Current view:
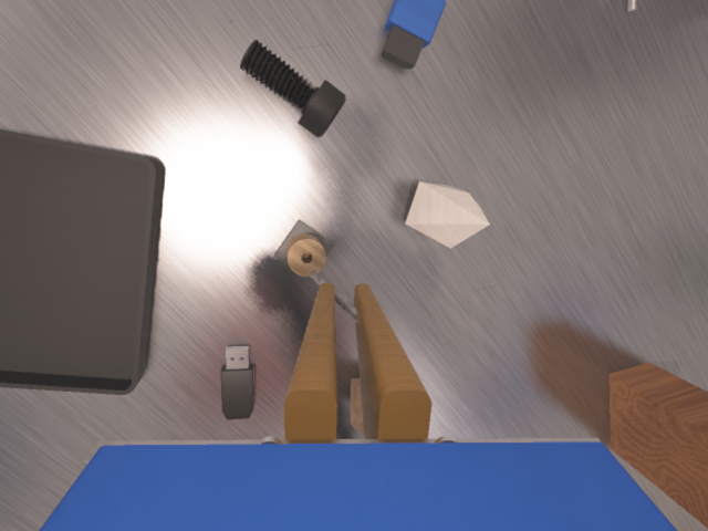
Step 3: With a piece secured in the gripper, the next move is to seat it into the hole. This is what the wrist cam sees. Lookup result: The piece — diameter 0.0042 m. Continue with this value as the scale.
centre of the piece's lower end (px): (313, 273)
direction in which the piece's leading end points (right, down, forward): [-0.42, -0.30, 0.86]
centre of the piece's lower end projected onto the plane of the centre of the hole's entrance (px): (312, 273)
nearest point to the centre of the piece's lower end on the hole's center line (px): (307, 258)

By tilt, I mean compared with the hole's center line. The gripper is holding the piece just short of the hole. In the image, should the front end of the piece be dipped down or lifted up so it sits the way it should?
down

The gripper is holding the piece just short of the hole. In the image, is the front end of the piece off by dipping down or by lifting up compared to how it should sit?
up

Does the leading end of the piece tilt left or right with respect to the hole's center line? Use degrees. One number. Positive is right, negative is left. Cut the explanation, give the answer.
-14

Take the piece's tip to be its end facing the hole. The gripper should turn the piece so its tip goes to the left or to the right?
So the tip goes to the right.

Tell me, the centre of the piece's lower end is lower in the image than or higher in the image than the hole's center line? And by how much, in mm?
lower, 7.9 mm

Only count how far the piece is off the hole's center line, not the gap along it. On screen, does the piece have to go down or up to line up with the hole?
Up
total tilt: 15°
